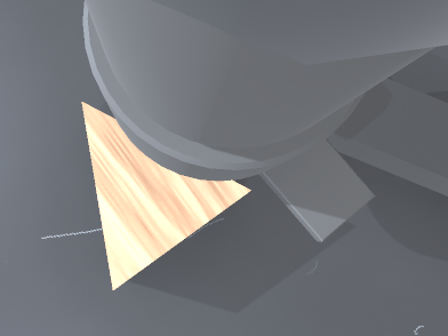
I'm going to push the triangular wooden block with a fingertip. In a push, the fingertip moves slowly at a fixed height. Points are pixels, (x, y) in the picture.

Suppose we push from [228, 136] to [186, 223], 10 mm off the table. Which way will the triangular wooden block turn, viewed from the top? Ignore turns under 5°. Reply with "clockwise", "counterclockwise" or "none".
clockwise
